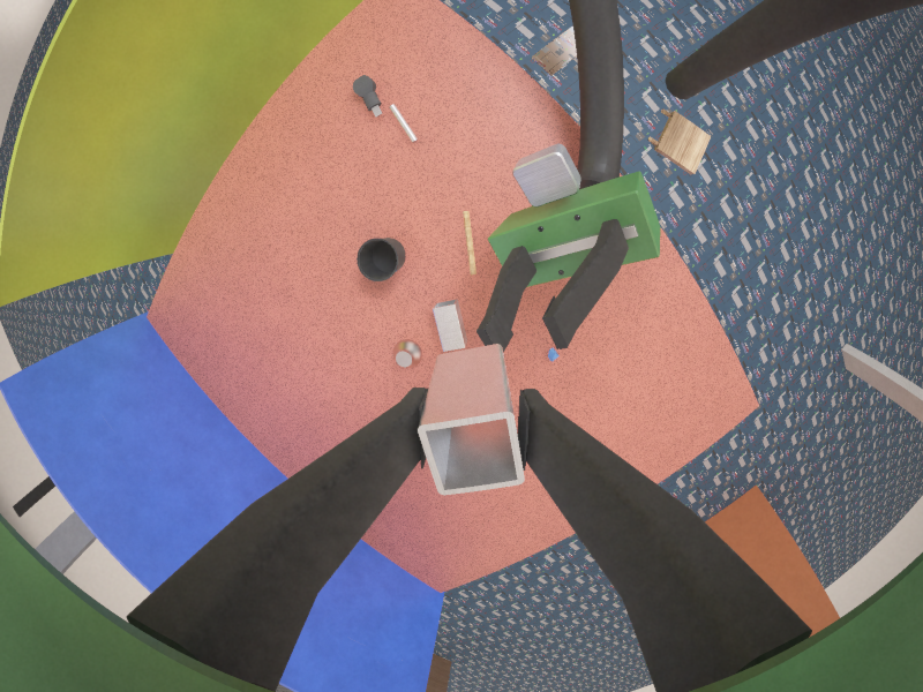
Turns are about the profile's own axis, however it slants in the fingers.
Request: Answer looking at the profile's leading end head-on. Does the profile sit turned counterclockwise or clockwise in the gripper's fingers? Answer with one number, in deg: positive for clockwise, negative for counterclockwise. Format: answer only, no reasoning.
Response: +12
